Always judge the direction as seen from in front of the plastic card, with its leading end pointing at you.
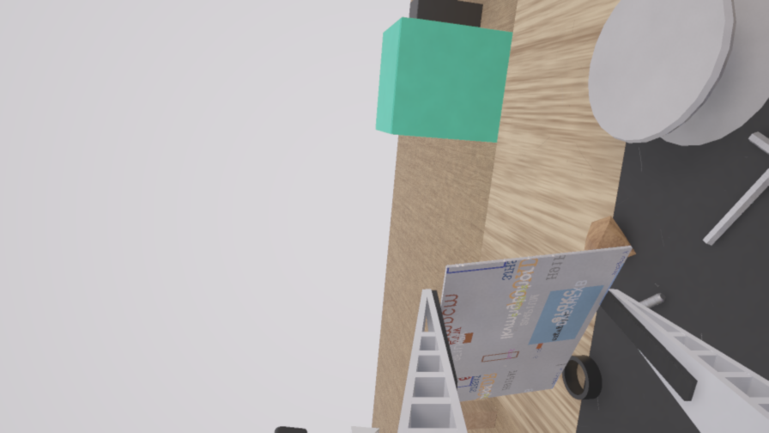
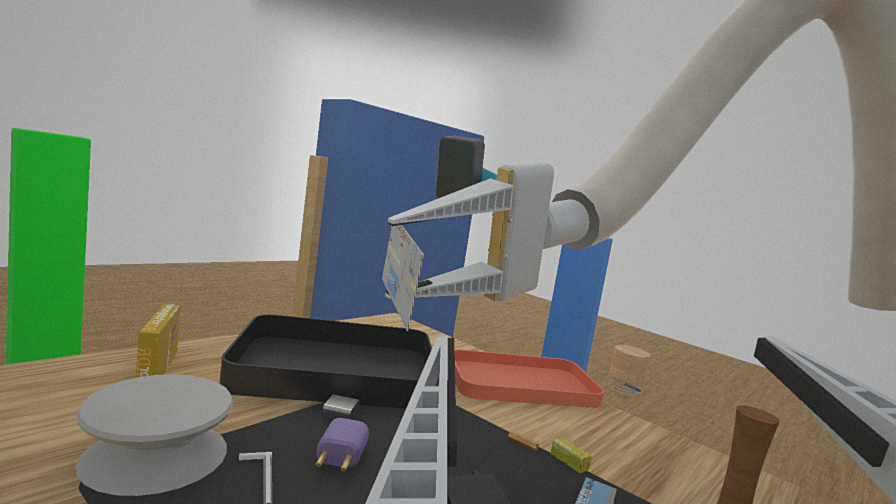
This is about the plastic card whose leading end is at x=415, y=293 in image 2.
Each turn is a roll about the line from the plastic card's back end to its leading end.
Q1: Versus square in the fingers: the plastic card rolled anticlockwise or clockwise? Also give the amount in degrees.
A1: Clockwise, 8 degrees
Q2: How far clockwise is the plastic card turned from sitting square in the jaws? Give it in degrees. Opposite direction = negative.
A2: 8
